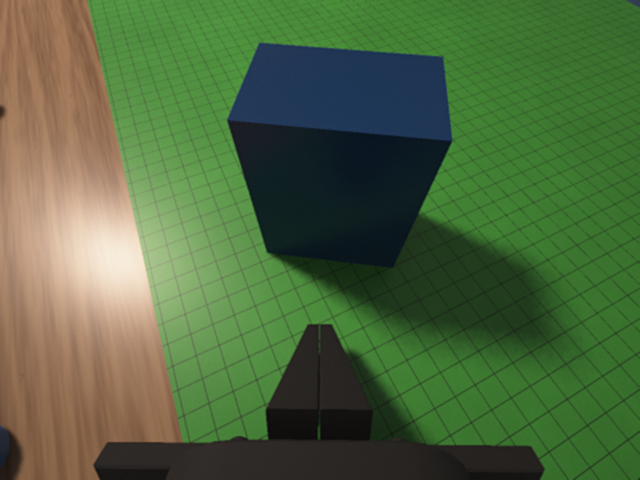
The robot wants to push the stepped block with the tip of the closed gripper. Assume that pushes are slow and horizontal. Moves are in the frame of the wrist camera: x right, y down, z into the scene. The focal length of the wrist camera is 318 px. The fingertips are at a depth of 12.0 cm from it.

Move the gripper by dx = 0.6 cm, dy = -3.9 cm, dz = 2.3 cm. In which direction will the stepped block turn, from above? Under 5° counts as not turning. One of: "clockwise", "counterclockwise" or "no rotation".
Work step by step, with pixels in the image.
The push goes from [319, 336] to [334, 234].
In the image, it goes mostly up.
The center of mass is at [340, 156]. Projected to the push's height, it's at [338, 186].
The push's line passes through the center of mass.
Pushing up, through the center of mass, slides it with almost no turn.
Answer: no rotation

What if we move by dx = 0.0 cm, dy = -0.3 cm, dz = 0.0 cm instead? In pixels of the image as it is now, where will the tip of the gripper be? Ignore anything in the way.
[319, 330]
